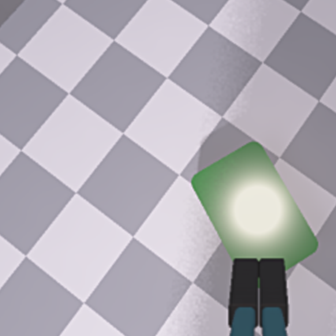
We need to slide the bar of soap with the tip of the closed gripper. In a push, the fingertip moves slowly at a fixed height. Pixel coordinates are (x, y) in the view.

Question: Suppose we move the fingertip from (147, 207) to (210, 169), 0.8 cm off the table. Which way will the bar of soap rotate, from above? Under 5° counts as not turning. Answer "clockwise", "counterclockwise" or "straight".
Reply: clockwise
